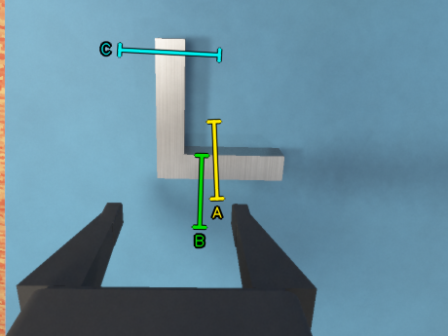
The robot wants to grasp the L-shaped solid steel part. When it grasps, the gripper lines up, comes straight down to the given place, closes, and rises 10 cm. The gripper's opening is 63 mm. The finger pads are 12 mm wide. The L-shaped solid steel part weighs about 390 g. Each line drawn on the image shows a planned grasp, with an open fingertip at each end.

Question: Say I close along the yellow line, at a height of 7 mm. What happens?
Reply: It's held firmly, and lifts cleanly.
